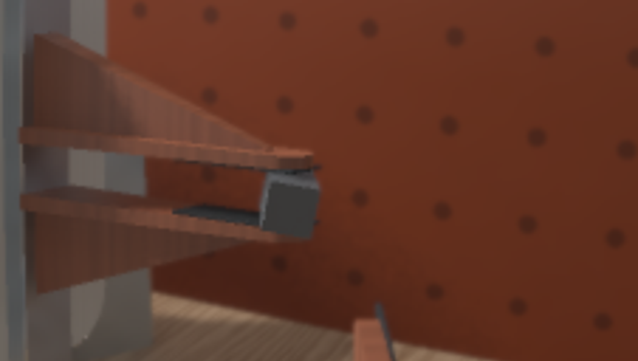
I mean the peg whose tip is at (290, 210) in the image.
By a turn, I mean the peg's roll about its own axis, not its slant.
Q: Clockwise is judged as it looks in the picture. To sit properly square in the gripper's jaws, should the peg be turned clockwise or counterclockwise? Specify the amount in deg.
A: counterclockwise, 8.9°
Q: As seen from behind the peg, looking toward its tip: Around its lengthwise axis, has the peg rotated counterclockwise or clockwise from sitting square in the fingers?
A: counterclockwise
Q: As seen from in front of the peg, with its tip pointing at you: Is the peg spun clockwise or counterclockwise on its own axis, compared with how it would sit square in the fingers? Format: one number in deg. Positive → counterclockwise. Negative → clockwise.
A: -8.9
